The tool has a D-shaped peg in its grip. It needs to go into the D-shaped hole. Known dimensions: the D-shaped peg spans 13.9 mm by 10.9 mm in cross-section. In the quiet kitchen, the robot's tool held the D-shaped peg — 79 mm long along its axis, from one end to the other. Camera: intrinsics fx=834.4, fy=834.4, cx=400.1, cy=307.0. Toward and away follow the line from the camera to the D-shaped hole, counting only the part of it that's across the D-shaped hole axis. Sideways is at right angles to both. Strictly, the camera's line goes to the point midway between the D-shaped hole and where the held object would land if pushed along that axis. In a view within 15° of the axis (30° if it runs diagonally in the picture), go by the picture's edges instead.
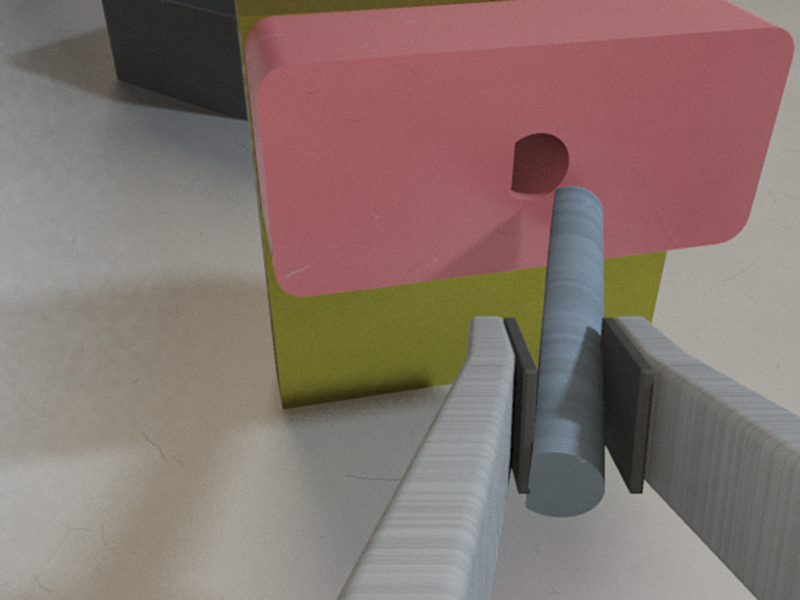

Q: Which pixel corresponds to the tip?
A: [570, 214]
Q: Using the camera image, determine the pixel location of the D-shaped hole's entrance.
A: [534, 167]
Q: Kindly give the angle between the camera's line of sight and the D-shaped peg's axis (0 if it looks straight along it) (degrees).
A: 30 degrees
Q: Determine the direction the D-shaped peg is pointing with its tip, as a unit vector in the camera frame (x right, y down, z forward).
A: [0.19, -0.59, 0.79]
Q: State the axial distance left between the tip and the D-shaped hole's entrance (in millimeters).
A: 4 mm
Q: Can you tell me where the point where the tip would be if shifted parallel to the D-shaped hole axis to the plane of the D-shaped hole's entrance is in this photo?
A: [563, 205]
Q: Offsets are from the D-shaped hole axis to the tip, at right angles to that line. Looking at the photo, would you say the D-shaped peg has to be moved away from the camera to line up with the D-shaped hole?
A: No
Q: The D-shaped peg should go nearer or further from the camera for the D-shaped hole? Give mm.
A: Nearer, 13 mm.
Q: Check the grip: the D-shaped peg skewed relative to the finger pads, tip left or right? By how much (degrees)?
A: right, 11 degrees
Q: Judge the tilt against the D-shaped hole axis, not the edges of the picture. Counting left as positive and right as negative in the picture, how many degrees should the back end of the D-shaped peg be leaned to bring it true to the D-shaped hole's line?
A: -19°
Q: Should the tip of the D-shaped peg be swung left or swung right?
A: It should be swung left.
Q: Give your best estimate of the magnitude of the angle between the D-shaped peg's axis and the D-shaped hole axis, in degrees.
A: 24 degrees
